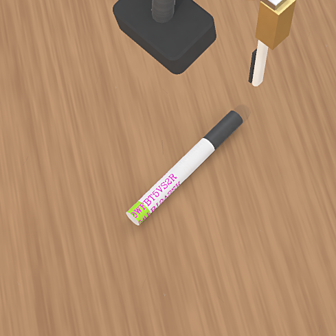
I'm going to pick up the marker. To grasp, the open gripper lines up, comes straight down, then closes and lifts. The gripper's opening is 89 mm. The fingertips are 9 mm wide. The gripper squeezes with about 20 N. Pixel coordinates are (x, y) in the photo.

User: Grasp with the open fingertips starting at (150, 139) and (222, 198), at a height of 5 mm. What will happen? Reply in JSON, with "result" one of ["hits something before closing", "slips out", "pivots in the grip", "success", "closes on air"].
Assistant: {"result": "success"}
